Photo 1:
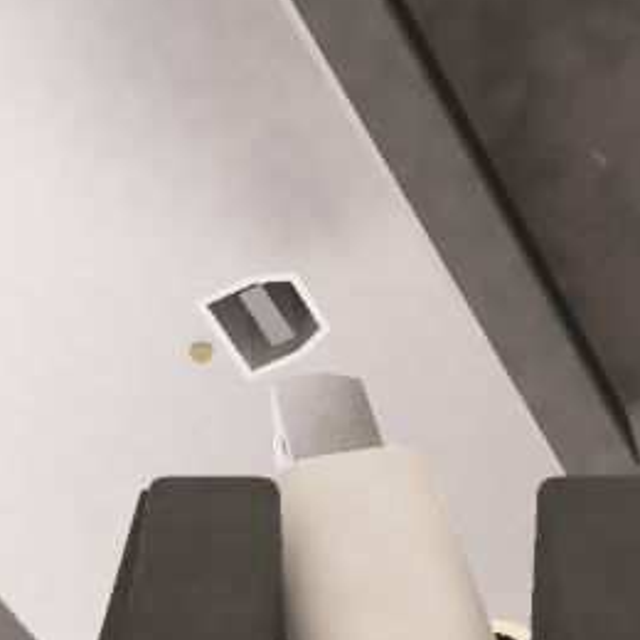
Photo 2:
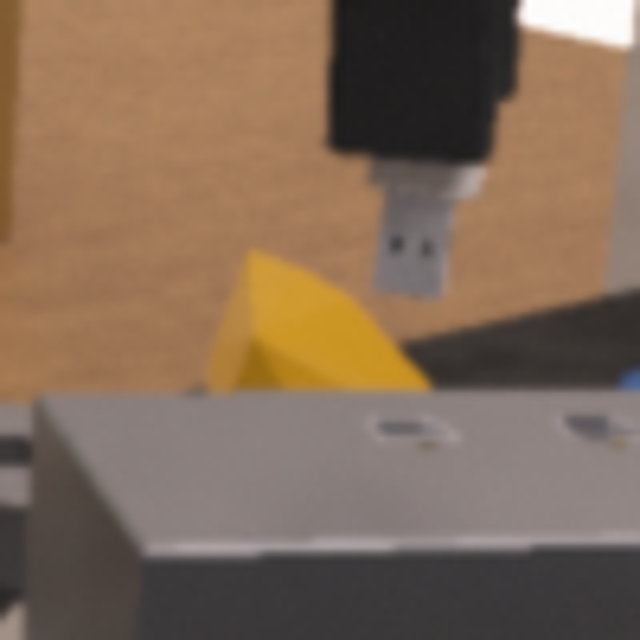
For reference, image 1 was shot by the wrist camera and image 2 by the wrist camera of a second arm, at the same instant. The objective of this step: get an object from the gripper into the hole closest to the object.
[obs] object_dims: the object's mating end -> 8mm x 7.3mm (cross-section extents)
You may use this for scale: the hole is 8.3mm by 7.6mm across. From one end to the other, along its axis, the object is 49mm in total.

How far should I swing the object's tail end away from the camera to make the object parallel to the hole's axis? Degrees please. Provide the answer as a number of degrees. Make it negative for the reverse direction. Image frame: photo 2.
-8.4
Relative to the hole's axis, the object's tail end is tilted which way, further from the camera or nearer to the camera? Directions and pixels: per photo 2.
Further
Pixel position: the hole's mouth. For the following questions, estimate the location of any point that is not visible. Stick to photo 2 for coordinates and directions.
x=409, y=429
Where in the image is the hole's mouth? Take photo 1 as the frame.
x=267, y=321
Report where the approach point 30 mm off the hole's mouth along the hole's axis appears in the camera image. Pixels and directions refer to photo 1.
x=278, y=555
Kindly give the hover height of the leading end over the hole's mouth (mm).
15.3
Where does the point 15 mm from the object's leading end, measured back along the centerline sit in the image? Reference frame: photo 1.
x=356, y=537
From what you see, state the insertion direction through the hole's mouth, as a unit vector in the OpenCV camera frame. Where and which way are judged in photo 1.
[-0.09, -0.59, 0.80]
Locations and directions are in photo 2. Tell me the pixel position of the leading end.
x=408, y=293
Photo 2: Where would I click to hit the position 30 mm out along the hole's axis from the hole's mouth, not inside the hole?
x=432, y=177
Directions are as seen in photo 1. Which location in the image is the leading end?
x=316, y=410
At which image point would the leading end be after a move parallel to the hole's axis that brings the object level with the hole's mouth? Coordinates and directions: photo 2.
x=397, y=418
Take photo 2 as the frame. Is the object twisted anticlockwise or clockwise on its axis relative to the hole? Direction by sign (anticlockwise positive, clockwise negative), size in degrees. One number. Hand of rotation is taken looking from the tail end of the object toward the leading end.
-25.8
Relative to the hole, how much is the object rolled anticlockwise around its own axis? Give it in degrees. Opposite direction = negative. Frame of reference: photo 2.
-25.8
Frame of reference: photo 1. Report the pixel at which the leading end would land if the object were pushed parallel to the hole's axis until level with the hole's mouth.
x=308, y=300
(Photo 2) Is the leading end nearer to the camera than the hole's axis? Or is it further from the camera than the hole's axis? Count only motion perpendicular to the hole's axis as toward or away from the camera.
Further
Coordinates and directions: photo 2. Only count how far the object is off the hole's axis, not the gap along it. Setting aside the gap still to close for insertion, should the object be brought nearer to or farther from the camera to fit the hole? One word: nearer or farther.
nearer
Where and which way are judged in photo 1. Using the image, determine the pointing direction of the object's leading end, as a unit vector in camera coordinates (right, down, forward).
[-0.23, -0.60, 0.76]
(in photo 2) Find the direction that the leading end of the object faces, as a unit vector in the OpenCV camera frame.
[-0.12, 0.97, 0.22]
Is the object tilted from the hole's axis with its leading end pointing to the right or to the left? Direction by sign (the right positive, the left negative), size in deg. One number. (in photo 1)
-8.6
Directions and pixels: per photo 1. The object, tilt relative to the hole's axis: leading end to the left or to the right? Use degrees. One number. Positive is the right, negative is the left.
-8.6
